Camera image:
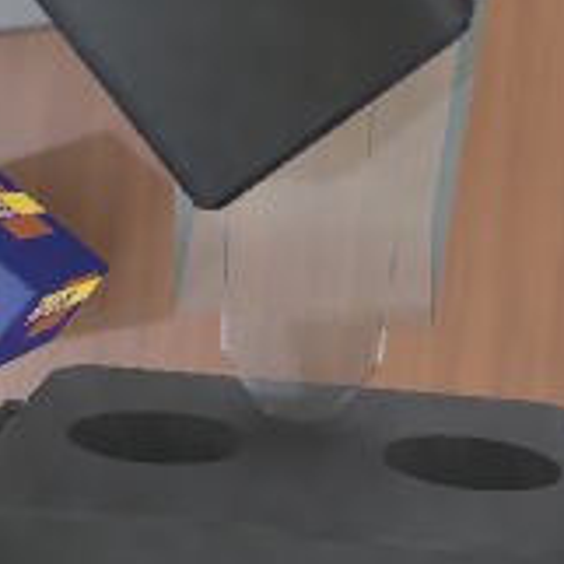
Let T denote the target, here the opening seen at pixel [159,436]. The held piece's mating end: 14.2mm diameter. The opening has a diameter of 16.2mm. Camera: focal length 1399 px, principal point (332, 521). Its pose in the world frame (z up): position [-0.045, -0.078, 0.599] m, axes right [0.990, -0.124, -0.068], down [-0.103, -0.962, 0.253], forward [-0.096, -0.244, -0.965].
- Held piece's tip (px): (299, 388)
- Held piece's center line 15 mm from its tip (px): (310, 251)
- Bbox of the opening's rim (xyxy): [65, 411, 252, 464]
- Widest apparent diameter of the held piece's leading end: 98 px
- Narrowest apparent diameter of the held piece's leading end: 64 px
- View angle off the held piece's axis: 49°
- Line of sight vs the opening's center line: 74°
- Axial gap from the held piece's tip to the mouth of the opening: 4 mm
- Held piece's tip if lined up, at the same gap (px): (161, 395)
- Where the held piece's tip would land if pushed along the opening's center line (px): (296, 427)

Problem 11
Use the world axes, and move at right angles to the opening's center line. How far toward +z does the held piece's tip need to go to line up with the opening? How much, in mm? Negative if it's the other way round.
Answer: +7

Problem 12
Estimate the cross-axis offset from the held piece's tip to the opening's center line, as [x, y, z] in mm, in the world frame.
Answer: [-11.1, 1.8, 7.1]

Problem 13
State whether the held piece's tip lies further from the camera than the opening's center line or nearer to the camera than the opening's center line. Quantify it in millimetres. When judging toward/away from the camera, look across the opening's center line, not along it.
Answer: Further, 6 mm

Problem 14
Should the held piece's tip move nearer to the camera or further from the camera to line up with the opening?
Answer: Nearer

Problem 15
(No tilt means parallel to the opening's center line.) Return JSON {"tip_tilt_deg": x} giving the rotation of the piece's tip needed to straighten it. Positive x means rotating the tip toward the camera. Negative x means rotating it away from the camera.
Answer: {"tip_tilt_deg": 27}

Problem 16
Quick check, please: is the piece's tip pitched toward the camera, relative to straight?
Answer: No

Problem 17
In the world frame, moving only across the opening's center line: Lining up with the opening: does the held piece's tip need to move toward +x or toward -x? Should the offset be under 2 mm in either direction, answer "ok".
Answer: -x

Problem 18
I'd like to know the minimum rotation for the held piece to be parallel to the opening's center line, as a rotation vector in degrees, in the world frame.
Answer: [-26, 5, 2]

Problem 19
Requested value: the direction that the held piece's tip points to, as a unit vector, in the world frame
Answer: [-0.22, -0.83, -0.51]
